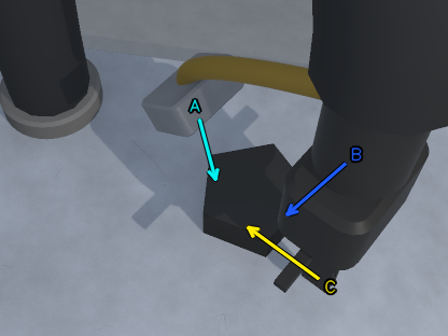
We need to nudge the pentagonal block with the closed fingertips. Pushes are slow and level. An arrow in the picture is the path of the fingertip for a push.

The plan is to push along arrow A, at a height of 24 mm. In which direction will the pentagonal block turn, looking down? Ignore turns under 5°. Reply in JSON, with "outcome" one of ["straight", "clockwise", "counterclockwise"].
{"outcome": "counterclockwise"}
